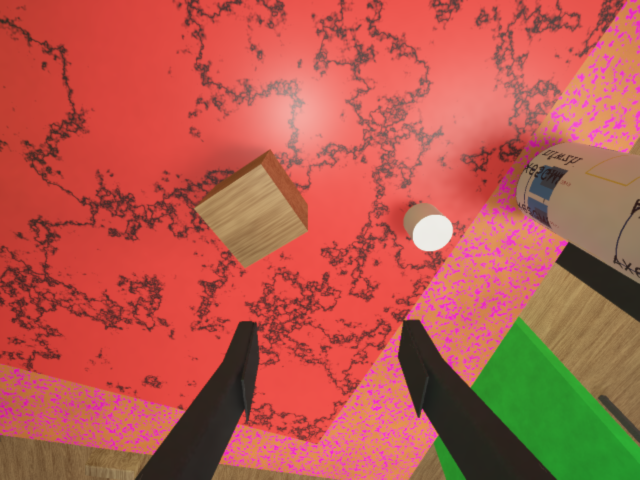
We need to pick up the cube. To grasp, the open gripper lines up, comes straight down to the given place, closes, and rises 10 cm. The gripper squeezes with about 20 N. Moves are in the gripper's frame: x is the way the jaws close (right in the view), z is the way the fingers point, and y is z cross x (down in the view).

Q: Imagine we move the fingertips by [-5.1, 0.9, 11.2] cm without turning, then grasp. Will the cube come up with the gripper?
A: No.

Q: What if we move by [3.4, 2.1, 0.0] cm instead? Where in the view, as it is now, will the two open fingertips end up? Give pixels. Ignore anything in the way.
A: [330, 372] and [462, 370]

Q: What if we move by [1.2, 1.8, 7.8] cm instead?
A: [292, 281] and [385, 281]
